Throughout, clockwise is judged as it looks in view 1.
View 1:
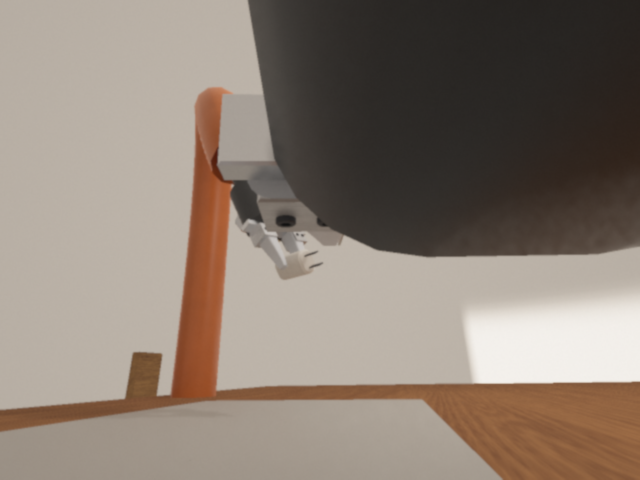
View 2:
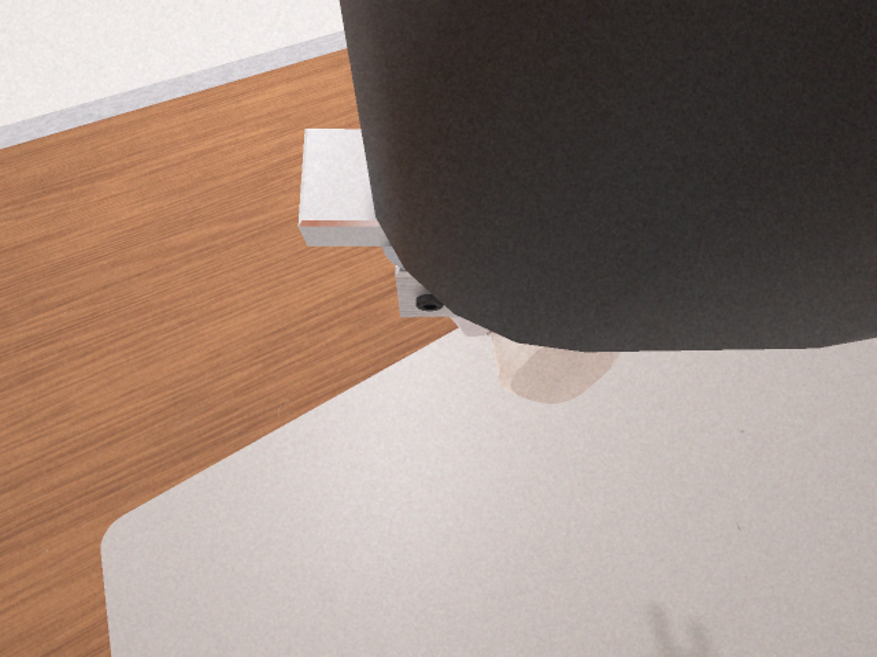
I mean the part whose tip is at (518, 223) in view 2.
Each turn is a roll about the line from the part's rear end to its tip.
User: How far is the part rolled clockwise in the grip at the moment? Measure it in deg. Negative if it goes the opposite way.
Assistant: -26

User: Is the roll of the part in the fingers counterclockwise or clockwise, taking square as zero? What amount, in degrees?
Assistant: 26° counterclockwise

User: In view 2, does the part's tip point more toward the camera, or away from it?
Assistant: Away
